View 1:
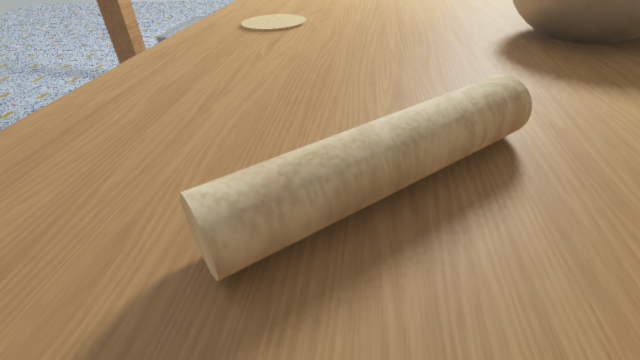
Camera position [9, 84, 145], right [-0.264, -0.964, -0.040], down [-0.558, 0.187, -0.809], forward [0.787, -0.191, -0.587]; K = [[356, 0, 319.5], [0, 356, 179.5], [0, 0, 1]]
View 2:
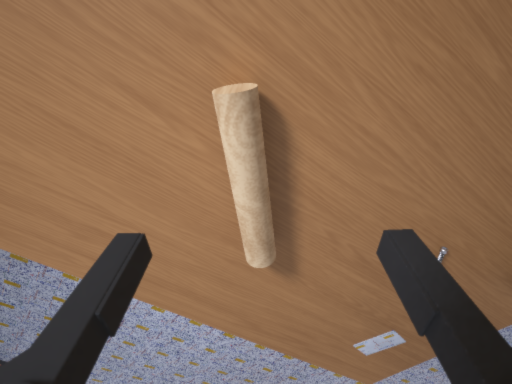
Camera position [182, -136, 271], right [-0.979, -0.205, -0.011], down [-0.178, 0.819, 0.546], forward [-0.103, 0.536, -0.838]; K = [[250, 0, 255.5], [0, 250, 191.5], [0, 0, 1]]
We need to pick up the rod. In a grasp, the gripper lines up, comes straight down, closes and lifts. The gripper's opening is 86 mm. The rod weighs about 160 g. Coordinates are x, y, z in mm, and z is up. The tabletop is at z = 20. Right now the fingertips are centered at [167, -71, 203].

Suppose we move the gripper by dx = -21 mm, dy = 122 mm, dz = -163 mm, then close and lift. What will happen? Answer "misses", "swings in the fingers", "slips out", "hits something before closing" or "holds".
holds

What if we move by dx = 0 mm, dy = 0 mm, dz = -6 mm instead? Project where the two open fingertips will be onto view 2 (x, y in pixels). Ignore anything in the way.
[154, 233] and [373, 230]

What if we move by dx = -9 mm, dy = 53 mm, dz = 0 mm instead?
[169, 322] and [345, 321]

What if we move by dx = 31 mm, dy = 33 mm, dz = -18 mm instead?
[99, 254] and [273, 252]

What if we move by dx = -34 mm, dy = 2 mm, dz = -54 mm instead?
[243, 188] and [394, 185]

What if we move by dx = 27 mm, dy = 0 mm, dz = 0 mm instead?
[75, 233] and [310, 229]

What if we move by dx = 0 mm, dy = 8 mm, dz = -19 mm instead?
[163, 227] and [352, 224]

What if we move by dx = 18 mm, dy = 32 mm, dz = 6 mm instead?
[102, 303] and [308, 301]

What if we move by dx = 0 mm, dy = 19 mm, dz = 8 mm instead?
[143, 292] and [364, 290]
